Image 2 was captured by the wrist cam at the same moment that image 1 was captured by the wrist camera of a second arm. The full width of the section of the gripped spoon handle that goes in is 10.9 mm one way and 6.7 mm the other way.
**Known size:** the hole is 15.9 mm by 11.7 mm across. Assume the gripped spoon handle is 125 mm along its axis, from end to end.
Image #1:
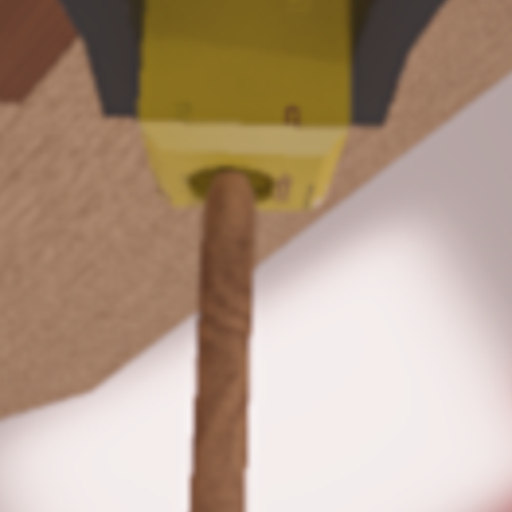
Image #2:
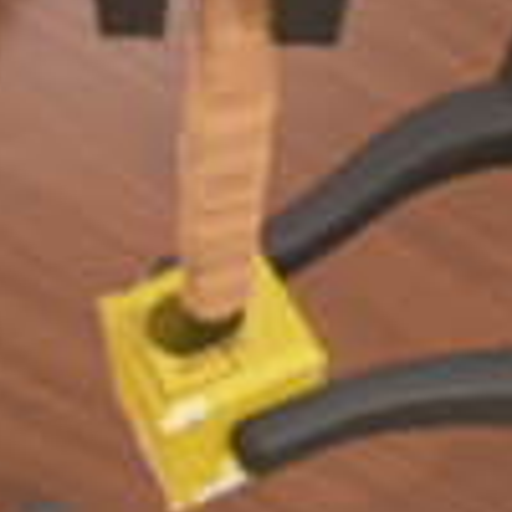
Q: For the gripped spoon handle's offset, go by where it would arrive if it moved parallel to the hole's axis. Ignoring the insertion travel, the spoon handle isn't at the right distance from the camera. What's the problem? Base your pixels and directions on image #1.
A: It's too close to the camera.
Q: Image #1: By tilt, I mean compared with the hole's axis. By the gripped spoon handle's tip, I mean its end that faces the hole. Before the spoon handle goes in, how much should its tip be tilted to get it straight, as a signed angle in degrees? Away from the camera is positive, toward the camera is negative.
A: -3°
